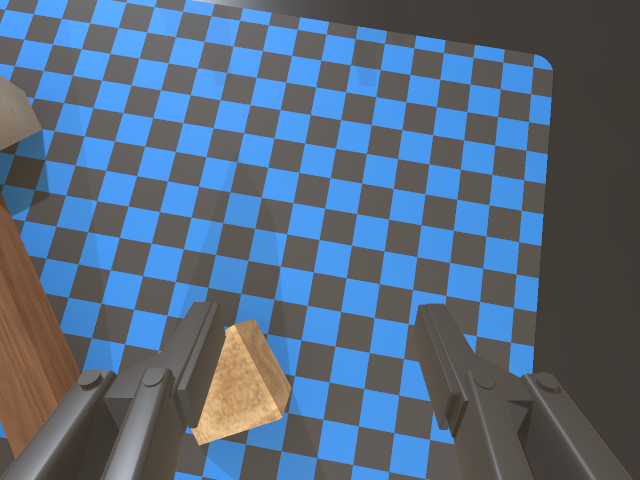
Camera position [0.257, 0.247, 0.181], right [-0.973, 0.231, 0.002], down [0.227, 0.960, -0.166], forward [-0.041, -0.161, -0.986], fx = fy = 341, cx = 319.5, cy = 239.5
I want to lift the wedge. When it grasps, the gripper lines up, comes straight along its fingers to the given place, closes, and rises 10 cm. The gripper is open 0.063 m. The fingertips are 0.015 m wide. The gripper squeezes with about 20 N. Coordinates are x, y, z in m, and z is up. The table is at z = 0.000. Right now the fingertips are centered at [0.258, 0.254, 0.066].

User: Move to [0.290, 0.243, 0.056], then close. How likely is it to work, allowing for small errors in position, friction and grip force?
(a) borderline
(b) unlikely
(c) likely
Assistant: b

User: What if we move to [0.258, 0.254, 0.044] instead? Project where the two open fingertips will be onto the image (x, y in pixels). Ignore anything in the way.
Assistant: [239, 316] and [399, 317]

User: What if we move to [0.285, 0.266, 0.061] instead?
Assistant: [155, 373] and [342, 374]

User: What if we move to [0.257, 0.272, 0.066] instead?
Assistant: [237, 376] and [433, 377]
